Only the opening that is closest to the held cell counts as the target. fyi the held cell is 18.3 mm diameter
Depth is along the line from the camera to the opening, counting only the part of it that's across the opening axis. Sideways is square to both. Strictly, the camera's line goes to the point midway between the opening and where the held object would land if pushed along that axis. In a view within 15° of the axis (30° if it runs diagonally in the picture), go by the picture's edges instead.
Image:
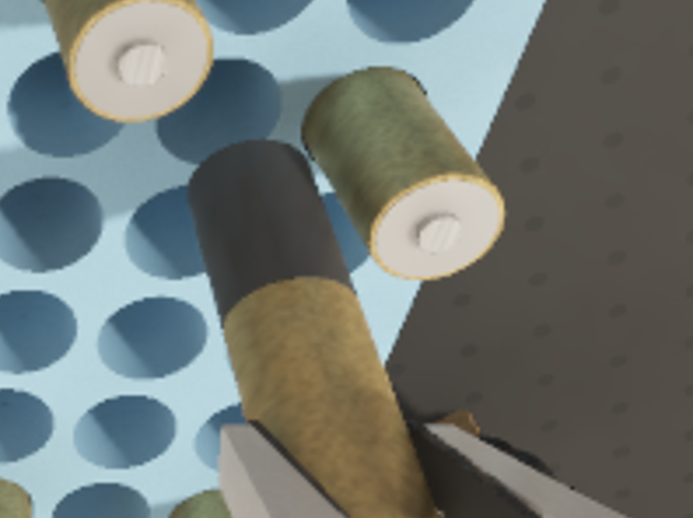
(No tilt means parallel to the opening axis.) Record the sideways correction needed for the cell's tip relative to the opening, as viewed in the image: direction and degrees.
Left, 6.0°

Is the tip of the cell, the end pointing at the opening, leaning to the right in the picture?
Yes

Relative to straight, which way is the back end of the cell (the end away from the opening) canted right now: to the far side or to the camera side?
Far side

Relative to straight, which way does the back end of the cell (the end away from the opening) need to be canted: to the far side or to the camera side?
Camera side

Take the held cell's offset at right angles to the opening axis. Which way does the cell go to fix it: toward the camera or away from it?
Toward the camera, 6.3 mm.

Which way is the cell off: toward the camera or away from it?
Away from the camera, 6.3 mm.

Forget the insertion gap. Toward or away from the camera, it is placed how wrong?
Too far away from the camera
